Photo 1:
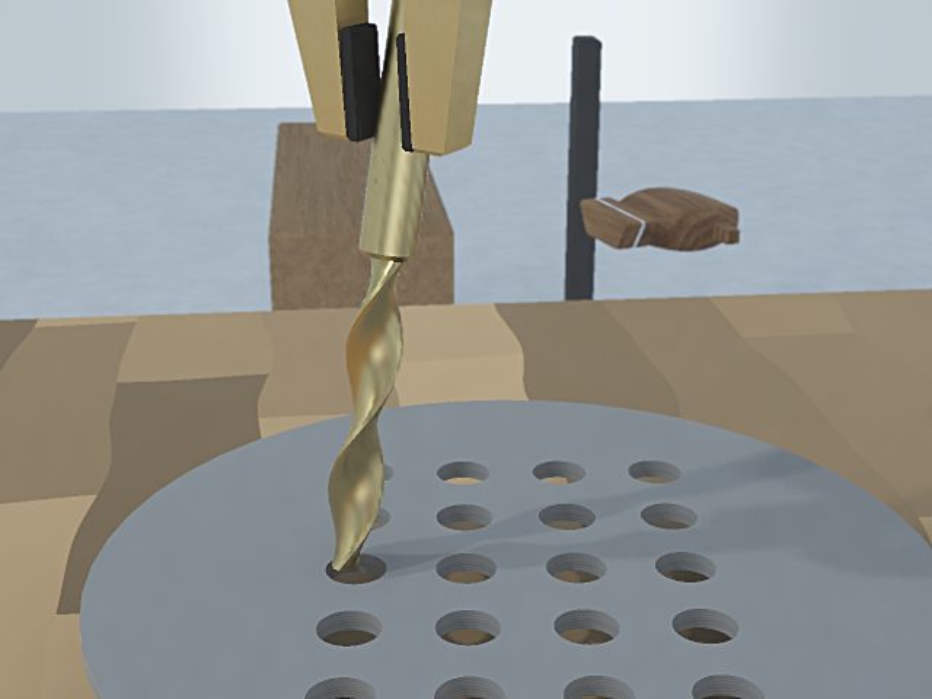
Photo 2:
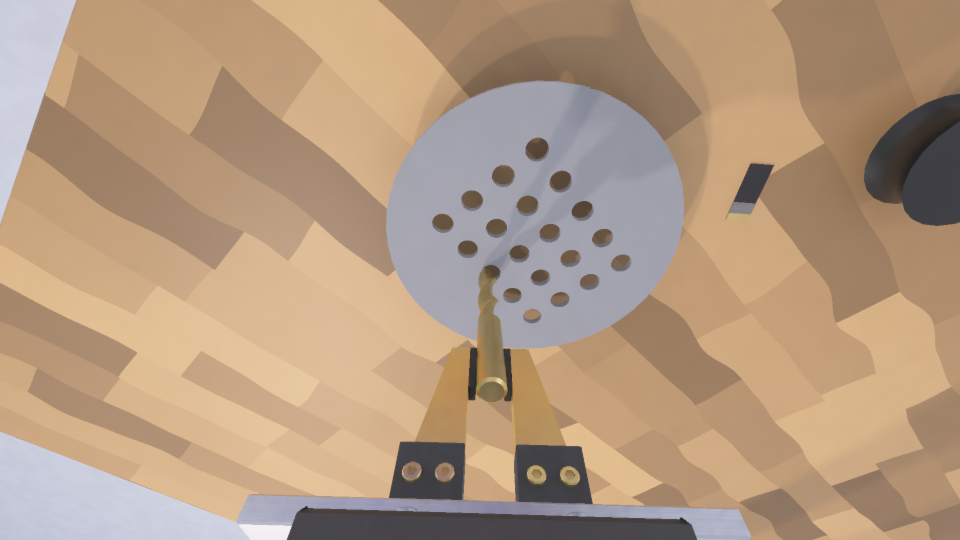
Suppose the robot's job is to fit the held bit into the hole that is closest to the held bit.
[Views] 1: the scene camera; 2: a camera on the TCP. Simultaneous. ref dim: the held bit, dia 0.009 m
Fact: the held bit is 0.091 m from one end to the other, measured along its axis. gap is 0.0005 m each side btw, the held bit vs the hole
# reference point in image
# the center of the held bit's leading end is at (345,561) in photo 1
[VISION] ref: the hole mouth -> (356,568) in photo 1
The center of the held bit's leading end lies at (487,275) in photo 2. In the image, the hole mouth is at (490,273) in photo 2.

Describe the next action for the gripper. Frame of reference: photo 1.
Tilt the held bit's rear end 9° left and 8° to the near side, pivoting on its leading end. Shift the held bit 1.6 mm right and 0.8 mm to the near side. Then slide it straight in.
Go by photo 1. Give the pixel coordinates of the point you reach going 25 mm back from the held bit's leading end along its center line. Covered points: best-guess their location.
(365,413)
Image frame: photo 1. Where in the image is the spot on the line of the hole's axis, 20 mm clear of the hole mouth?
(352,456)
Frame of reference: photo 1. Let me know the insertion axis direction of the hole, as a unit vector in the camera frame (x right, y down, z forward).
[0.00, 0.94, 0.35]
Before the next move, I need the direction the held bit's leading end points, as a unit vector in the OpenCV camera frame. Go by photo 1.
[-0.14, 0.97, 0.20]
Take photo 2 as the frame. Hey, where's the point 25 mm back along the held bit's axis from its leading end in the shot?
(488,295)
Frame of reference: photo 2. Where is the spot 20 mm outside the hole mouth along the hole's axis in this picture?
(491,297)
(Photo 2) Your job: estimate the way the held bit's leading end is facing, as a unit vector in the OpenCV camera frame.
[0.01, -0.35, 0.94]
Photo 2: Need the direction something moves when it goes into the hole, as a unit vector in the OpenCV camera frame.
[0.02, -0.54, 0.84]
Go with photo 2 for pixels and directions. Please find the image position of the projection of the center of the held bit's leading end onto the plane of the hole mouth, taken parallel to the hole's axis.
(487,274)
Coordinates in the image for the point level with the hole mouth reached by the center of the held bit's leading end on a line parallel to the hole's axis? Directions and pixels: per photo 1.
(345,566)
